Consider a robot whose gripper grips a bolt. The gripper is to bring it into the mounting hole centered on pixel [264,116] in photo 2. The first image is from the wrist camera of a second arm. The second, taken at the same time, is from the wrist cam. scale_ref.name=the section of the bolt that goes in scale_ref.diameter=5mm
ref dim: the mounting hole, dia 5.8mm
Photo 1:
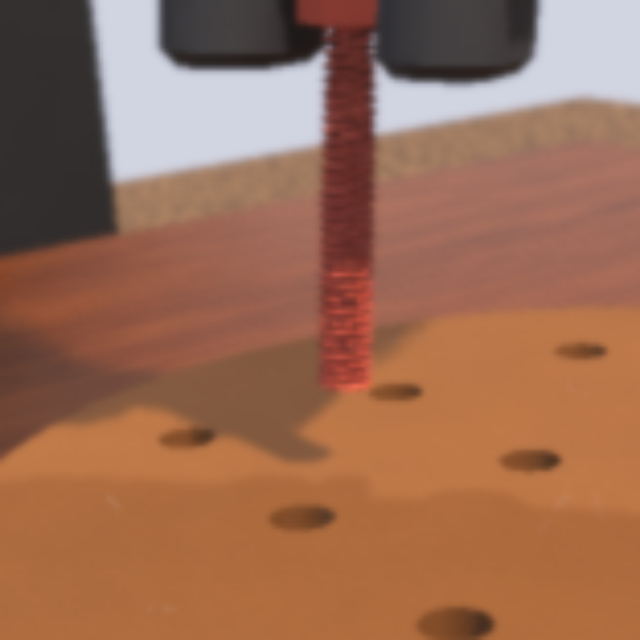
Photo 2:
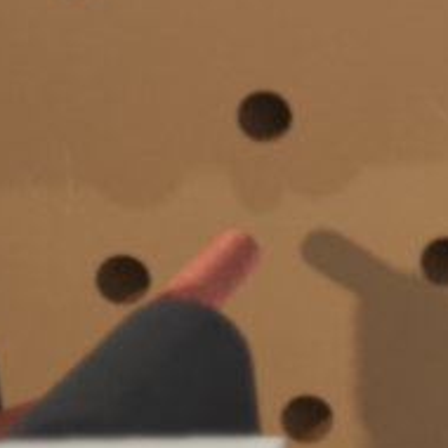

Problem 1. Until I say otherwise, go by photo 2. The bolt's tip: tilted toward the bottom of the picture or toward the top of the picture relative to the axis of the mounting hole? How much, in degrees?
Up, 4 degrees

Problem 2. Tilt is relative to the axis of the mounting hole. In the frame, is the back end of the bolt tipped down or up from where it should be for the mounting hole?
down

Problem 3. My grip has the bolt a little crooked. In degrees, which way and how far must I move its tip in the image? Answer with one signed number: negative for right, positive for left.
3°

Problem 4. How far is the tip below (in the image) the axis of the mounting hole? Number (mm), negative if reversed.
+11.5
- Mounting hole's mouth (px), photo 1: [302, 517]
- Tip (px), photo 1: [344, 384]
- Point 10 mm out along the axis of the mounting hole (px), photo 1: [294, 404]
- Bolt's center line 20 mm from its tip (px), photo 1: [348, 147]
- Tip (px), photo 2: [237, 252]
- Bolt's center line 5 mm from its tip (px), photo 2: [212, 277]
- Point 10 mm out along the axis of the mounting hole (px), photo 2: [224, 145]
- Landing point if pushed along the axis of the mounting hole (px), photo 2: [268, 221]
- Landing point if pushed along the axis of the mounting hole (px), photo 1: [348, 470]
